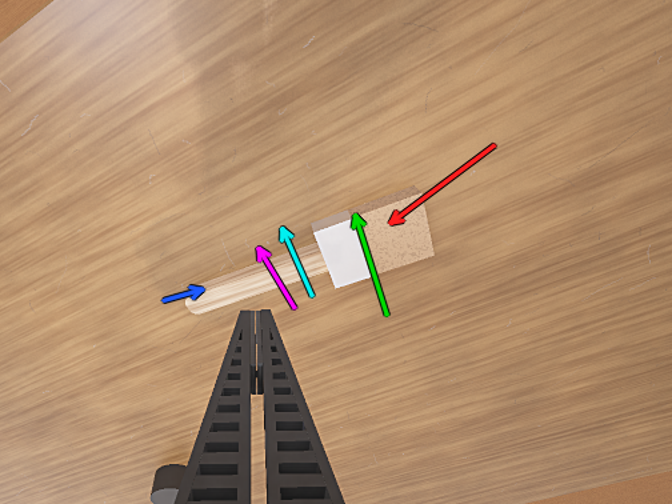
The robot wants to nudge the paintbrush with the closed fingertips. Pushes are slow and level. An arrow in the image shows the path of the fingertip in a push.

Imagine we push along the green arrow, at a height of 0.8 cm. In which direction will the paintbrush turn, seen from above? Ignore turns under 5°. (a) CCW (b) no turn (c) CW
a

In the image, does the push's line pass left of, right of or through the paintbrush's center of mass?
Right of it

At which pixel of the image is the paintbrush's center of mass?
(325, 255)

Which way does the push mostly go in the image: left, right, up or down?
up

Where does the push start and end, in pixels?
From (386, 314) to (355, 215)
